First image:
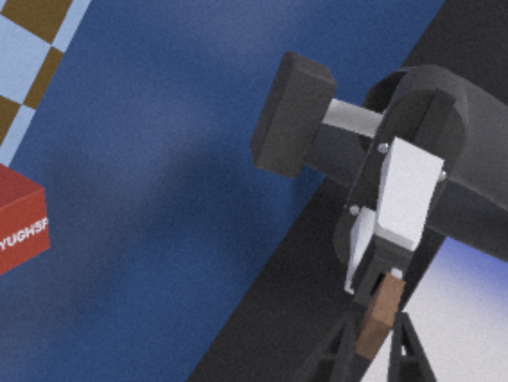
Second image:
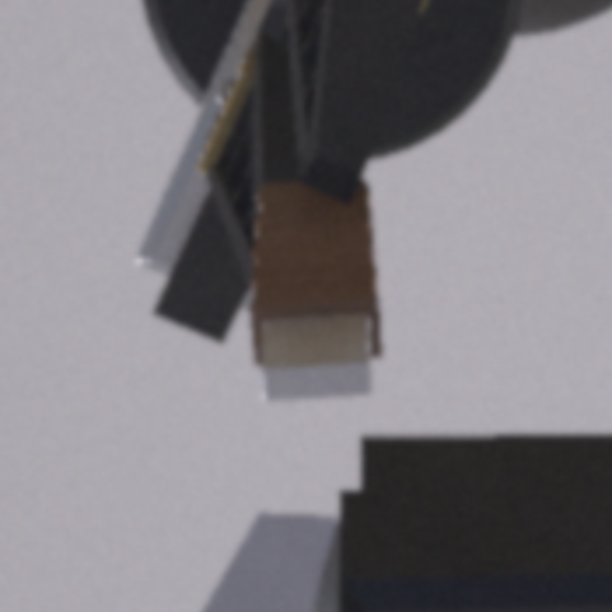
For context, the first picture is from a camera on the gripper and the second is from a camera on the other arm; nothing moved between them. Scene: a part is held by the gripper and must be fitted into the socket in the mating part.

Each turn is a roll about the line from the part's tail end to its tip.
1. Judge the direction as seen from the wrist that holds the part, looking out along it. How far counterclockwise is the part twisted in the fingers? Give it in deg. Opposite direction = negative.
-29
